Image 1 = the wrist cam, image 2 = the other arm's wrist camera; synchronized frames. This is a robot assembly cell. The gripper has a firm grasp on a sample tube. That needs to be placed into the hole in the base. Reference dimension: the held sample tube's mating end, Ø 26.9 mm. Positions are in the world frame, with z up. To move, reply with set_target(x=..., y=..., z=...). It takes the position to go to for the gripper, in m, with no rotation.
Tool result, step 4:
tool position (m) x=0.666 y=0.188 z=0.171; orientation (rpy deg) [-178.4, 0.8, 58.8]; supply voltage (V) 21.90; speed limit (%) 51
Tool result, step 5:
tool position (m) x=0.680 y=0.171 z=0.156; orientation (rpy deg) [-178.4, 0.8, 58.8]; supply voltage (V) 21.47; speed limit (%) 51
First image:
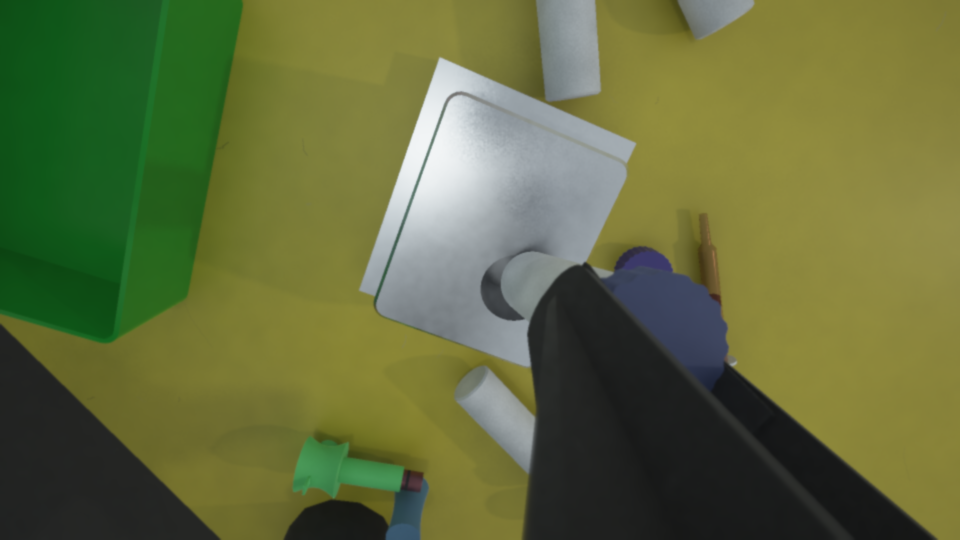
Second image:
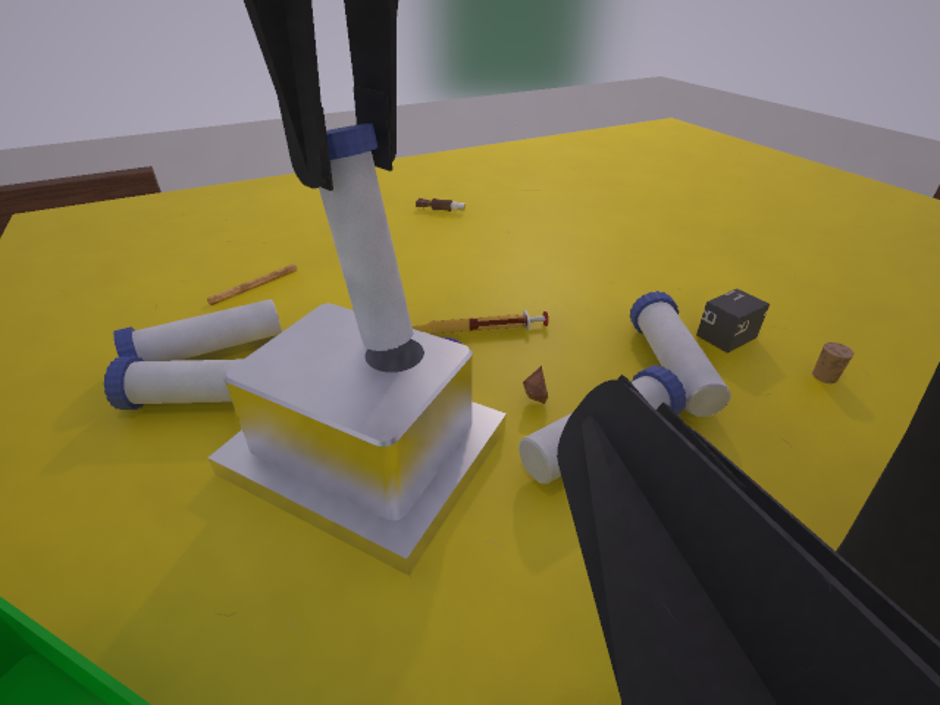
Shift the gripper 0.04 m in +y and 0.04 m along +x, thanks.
set_target(x=0.720, y=0.211, z=0.156)
